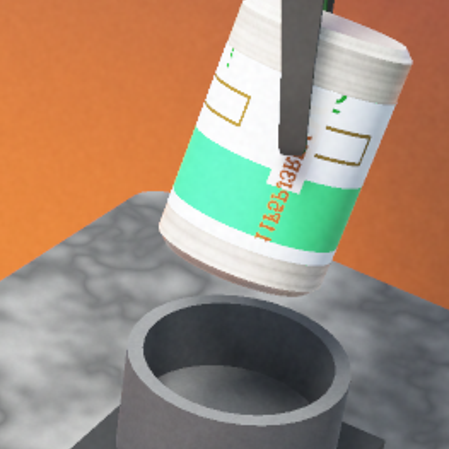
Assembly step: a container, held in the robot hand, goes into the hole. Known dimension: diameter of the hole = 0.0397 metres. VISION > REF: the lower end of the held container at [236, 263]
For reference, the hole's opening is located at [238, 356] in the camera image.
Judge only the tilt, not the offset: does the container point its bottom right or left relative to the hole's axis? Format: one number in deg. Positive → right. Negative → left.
-12

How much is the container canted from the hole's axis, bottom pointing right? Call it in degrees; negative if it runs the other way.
-12

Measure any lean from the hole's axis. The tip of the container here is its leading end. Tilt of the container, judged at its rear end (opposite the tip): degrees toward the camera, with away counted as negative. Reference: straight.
-17°

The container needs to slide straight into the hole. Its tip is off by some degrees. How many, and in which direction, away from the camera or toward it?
17 degrees, toward the camera.
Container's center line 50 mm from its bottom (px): [329, 26]
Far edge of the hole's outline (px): [246, 305]
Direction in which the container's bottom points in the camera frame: [-0.31, 0.90, 0.30]
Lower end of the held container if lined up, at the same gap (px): [253, 264]
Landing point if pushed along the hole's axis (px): [221, 355]
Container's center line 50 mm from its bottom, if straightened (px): [272, 33]
